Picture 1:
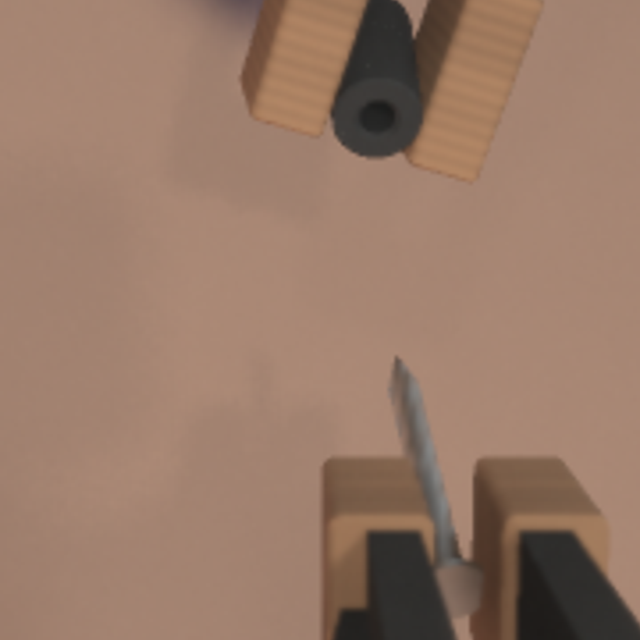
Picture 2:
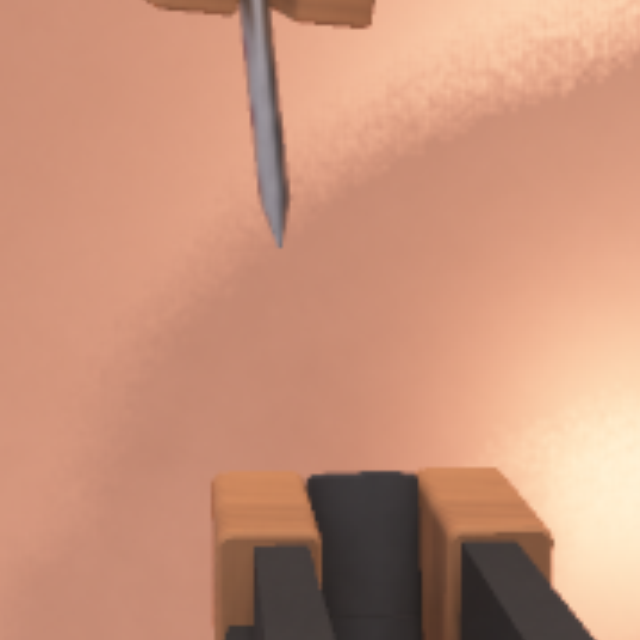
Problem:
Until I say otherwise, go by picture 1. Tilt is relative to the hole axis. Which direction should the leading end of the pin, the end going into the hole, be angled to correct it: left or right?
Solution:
right
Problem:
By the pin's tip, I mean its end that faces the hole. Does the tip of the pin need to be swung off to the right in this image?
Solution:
Yes.
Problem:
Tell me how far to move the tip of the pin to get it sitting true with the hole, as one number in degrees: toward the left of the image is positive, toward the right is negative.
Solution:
-5°
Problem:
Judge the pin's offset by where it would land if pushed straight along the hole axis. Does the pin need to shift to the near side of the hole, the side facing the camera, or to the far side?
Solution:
near
